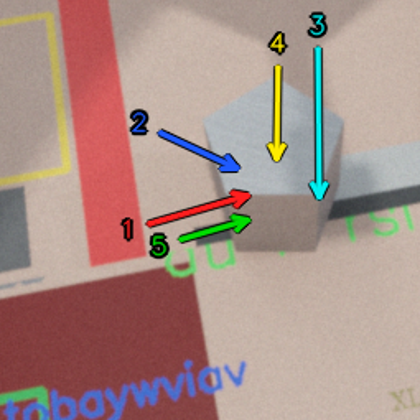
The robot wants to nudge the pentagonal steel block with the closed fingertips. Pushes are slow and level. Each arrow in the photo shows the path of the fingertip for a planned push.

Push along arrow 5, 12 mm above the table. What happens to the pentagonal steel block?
It slides, and turns counterclockwise by about 25° (seen from above).
